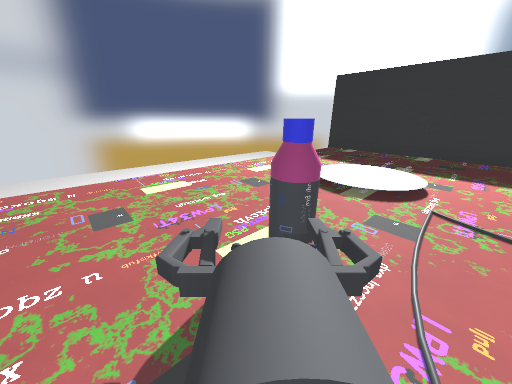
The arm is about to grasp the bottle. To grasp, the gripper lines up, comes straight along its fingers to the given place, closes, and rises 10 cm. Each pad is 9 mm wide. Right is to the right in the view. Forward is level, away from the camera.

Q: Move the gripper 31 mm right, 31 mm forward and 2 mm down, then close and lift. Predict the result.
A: The fingers miss it, and close on air.
